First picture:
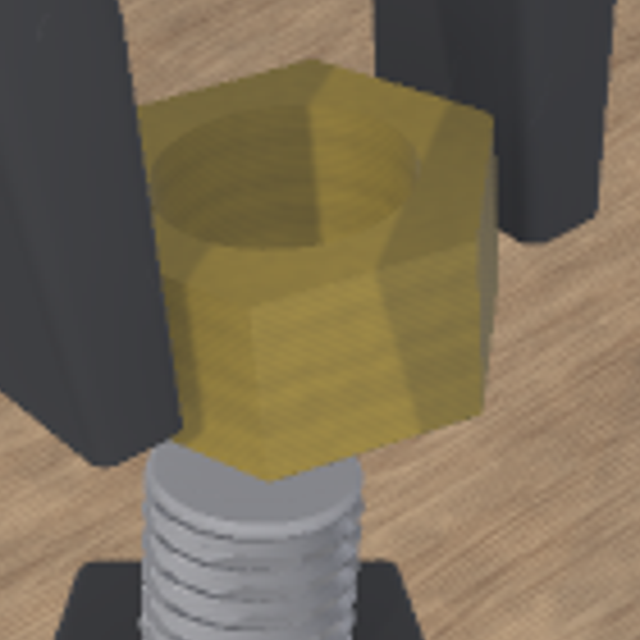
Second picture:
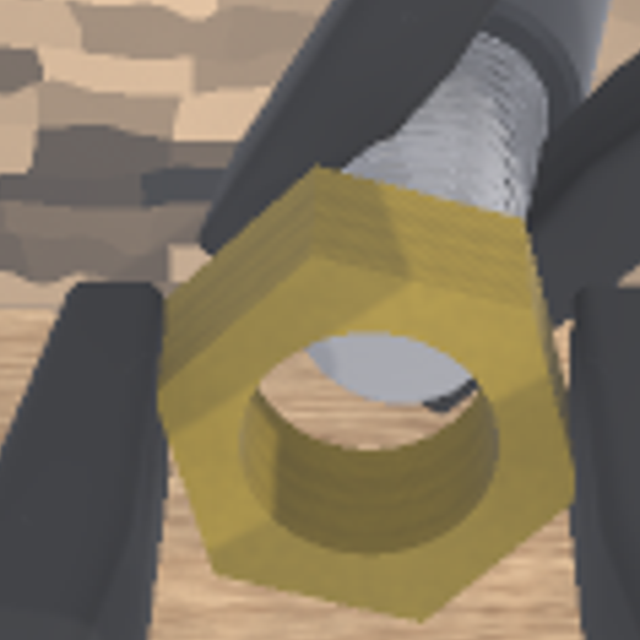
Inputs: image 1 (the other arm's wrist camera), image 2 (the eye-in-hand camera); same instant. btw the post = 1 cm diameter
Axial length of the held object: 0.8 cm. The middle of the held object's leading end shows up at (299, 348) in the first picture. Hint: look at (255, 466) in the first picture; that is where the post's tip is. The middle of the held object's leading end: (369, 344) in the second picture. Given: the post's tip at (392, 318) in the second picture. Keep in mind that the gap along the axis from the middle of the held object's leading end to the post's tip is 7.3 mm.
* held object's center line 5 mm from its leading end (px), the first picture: (290, 248)
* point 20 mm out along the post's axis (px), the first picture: (277, 42)
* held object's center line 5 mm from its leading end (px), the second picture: (369, 403)
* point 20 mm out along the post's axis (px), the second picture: (317, 551)
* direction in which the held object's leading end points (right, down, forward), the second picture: [-0.01, -0.47, 0.88]
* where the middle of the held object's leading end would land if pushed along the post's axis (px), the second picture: (395, 268)
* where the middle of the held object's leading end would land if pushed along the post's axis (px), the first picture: (290, 494)
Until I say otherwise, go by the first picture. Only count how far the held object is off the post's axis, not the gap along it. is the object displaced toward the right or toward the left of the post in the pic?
toward the right
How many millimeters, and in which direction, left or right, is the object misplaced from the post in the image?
1.6 mm, right
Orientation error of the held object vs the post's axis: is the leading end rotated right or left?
right
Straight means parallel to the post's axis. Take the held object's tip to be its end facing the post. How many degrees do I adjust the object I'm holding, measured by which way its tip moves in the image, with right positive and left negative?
-7°
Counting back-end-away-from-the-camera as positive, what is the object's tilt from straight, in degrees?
-5 degrees
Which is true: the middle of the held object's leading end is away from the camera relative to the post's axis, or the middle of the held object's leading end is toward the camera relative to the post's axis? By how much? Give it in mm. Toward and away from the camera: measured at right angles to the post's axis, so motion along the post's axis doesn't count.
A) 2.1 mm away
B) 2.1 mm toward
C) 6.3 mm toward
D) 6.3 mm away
B
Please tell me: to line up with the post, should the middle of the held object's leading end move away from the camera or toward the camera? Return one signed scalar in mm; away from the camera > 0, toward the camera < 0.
+2.1
